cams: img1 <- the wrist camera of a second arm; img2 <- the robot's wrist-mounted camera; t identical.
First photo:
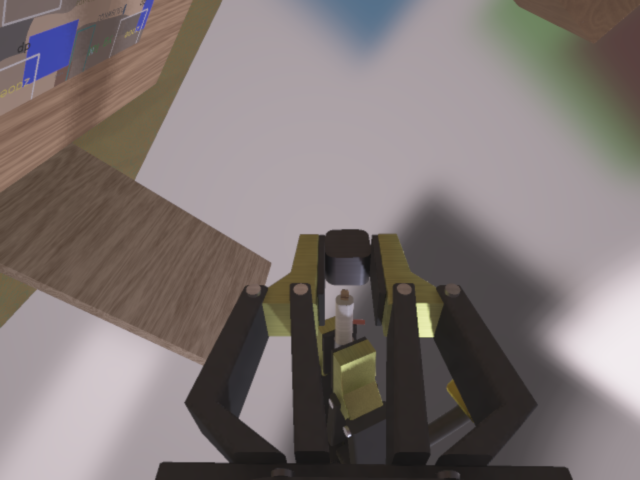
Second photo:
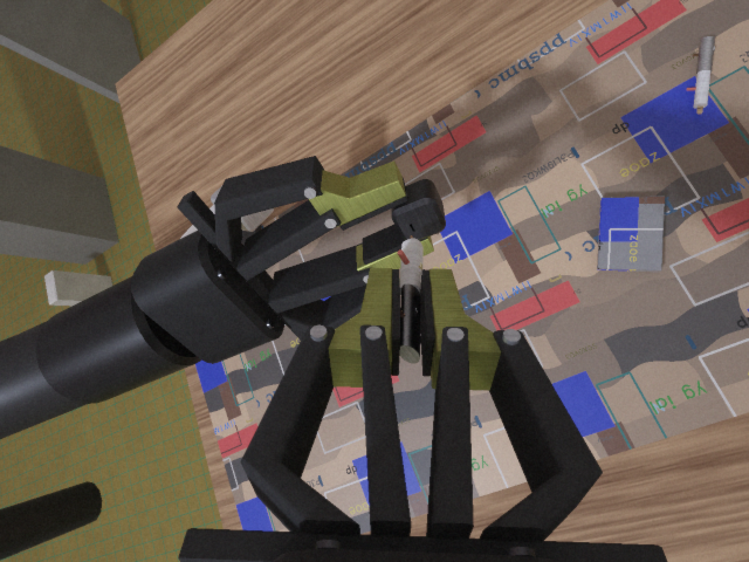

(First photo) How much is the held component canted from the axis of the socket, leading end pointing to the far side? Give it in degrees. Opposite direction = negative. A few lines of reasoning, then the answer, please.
Leading end at (344, 289)
30 mm back along its center line: (343, 338)
If it were straight, that would be at (343, 335)
The difference has a component of 2.7 px to the near side
At about 1.7 px/mm, that's 2.7 / 1.7 = 1.6 mm
Its rear end leans asin(1.6 / 30) = 3° that way, so its leading end points to the far side
Final answer: +3

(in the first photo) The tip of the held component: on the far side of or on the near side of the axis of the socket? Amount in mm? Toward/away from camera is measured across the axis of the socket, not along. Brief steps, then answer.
The first photo: leading end at (344, 289), socket at (345, 278)
The second photo: leading end at (412, 237), socket at (412, 227)
Let g be the gap along the axis, d the offset away from the first photo's camera, and s the offset to the right in the first photo
s ≈ 0.0 mm
In the first photo it looks 4.7 mm out along the axis: 0.74 g - 0.67 d = 4.7
In the second photo it looks 0.0 mm across the axis (right is positive): 0.91 d - 0.41 s = 0.0
Solving: g = 6.4 mm, d = 0.0 mm
Final answer: 0.0 mm

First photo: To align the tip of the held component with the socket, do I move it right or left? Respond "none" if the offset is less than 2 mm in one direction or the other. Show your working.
Leading end at (344, 289), socket at (345, 278)
Gap along the axis ≈ 6.3 mm
Pushed straight in, it lands at (345, 278)
Its miss has a component of 0.0 px right
Scale that way ≈ 2.42 px/mm
Offset = 0.0 / 2.42 = 0.0 mm
Final answer: none

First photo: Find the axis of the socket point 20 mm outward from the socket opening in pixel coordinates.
(344, 311)

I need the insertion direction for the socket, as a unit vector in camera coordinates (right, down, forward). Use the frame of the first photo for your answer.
[-0.02, -0.81, -0.59]

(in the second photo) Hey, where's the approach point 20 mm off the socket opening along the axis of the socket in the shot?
(413, 259)

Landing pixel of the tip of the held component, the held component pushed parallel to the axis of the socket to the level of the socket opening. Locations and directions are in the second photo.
(412, 227)
